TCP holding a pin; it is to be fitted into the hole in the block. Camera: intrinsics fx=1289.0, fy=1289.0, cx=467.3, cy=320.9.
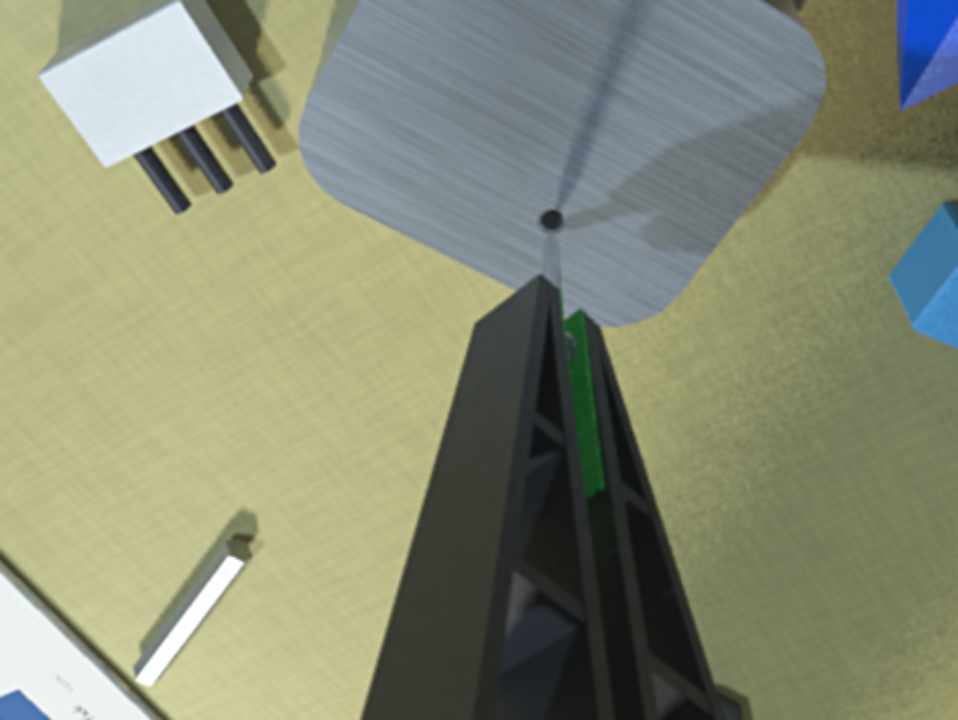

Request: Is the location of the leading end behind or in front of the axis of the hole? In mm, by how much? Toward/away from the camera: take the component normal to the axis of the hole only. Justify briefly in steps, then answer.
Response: Leading end at (550, 232), hole at (552, 221)
Gap along the axis ≈ 1.2 mm
Pushed straight in, it lands at (550, 228)
Its miss has a component of 6.6 px away from the viewer
Scale that way ≈ 6.22 px/mm
Offset = 6.6 / 6.22 = 1.1 mm
So: behind, 1.1 mm
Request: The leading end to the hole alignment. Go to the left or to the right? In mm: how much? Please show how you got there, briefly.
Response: Leading end at (550, 232), hole at (552, 221)
Gap along the axis ≈ 1.2 mm
Pushed straight in, it lands at (550, 228)
Its miss has a component of 2.3 px to the left
Scale that way ≈ 7.1 px/mm
Offset = 2.3 / 7.1 = 0.3 mm
So: right, 0.3 mm
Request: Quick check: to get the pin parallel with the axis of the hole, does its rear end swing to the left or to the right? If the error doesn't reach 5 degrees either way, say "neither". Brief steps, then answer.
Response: Leading end at (550, 232)
10 mm back along its center line: (551, 263)
If it were straight, that would be at (553, 268)
The difference has a component of 1.5 px to the left
At about 7.48 px/mm, that's 1.5 / 7.48 = 0.2 mm
Its rear end leans asin(0.2 / 10) = 1° that way, so its leading end points to the right
So: neither
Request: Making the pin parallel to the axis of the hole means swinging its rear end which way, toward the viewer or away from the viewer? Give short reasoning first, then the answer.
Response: Leading end at (550, 232)
10 mm back along its center line: (551, 263)
If it were straight, that would be at (553, 268)
The difference has a component of 5.3 px toward the viewer
At about 6.43 px/mm, that's 5.3 / 6.43 = 0.8 mm
Its rear end leans asin(0.8 / 10) = 5° that way, so its leading end points away from the viewer
So: away
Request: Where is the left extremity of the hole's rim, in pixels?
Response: (540, 222)
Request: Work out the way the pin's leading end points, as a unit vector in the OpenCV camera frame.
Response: [0.05, -0.47, 0.88]
